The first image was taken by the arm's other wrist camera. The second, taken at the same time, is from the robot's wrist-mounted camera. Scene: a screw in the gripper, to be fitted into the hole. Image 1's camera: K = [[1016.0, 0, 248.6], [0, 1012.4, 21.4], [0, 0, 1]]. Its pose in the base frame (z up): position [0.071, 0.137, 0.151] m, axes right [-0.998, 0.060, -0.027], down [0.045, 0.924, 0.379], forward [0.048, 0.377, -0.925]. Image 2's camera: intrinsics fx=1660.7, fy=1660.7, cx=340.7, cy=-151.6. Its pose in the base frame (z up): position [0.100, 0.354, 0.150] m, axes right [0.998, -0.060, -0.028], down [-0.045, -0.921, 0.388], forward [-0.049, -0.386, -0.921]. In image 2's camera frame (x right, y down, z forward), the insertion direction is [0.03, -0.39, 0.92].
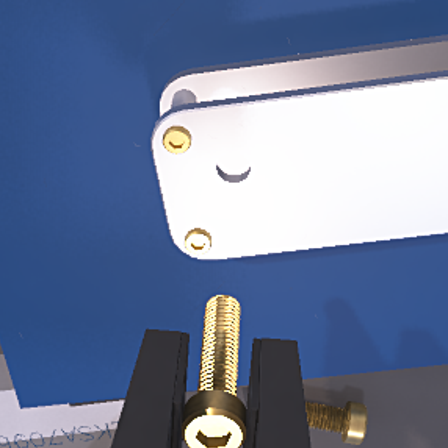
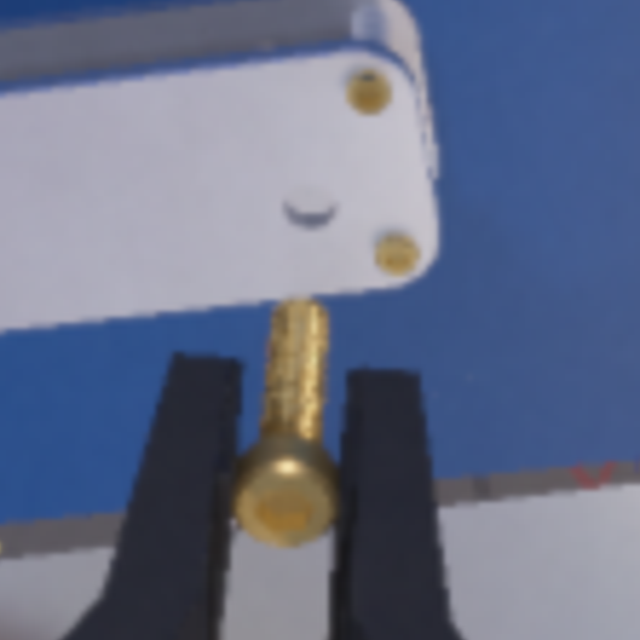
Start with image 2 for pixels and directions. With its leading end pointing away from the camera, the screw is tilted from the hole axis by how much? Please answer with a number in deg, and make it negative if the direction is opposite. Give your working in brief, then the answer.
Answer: If it were straight, the screw would be seen about 39° from end-on
It's seen about 36° from end-on
Its back end leans 39 - 36 = 3° closer to the camera, so its leading end points farther from the camera
So: 3

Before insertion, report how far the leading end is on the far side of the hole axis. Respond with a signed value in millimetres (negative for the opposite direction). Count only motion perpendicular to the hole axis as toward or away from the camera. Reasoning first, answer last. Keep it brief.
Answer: Image 2: leading end at (300, 318), hole at (310, 206)
Image 1: leading end at (223, 307), hole at (233, 168)
Let g be the gap along the axis, d the offset away from image 2's camera, and s the offset to the right in image 2
s ≈ -0.1 mm
In image 2 it looks 11.2 mm out along the axis: 0.57 g + 0.82 d = 11.2
In image 1 it looks 23.1 mm out along the axis: 0.51 g - 0.86 d = 23.1
Solving: g = 31.5 mm, d = -8.2 mm
So: -8.2
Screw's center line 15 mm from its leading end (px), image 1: (218, 373)
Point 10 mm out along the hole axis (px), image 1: (231, 196)
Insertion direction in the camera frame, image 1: [0.03, -0.38, 0.92]
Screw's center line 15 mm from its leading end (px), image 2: (292, 417)
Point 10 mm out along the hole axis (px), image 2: (306, 257)
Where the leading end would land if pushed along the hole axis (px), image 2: (313, 148)
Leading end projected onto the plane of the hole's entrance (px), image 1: (231, 205)
